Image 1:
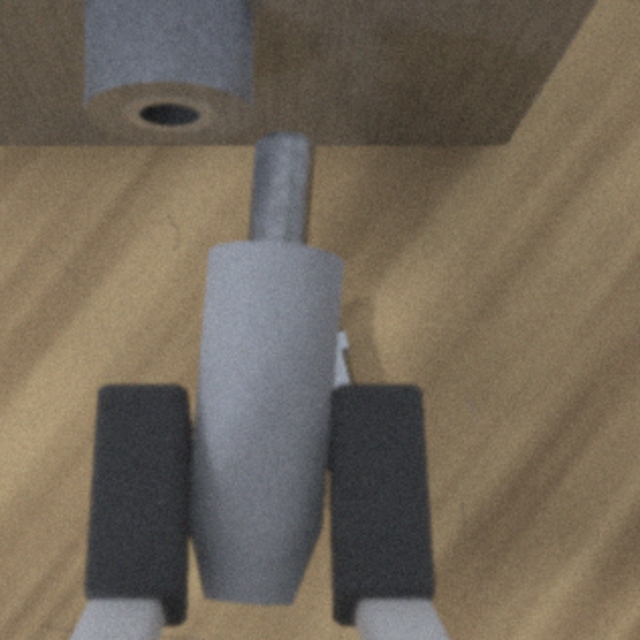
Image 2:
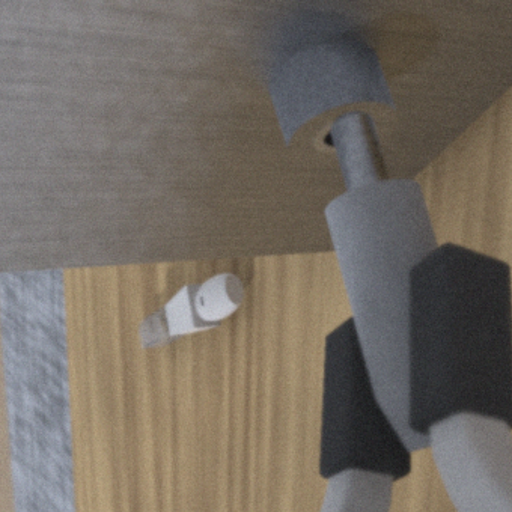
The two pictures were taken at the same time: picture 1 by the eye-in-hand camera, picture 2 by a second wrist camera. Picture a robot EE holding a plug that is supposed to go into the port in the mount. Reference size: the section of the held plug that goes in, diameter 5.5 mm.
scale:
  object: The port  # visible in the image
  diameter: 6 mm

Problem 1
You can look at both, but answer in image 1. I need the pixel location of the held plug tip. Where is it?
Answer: (286, 138)

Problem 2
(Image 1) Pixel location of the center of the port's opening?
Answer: (169, 114)

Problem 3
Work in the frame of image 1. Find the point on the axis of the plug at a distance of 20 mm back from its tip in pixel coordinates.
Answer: (268, 357)

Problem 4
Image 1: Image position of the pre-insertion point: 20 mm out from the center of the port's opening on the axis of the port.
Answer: (168, 319)

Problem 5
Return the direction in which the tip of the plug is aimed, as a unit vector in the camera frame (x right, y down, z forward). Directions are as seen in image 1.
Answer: [0.08, -1.00, 0.04]

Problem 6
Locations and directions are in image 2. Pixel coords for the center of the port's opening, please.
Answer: (343, 135)

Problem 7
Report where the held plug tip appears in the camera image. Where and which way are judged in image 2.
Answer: (350, 118)

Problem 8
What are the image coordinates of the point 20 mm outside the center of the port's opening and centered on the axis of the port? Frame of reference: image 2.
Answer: (386, 263)

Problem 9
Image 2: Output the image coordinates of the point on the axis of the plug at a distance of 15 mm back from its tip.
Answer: (381, 230)

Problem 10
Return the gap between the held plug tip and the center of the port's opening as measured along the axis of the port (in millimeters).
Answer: 4.9 mm

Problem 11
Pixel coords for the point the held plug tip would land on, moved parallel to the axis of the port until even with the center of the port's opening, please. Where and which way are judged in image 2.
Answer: (338, 84)

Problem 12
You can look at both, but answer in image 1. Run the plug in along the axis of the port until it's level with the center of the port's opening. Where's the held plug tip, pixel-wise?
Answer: (286, 85)

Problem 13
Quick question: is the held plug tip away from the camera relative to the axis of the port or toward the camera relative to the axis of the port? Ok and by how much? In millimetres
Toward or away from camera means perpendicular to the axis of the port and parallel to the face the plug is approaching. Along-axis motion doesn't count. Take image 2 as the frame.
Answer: Toward, 13.3 mm

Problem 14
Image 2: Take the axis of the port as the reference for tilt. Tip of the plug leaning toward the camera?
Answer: Yes

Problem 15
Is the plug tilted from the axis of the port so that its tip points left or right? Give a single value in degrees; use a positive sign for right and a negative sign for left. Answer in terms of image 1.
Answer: 4.7

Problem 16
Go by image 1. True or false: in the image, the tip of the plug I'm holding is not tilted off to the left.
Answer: True
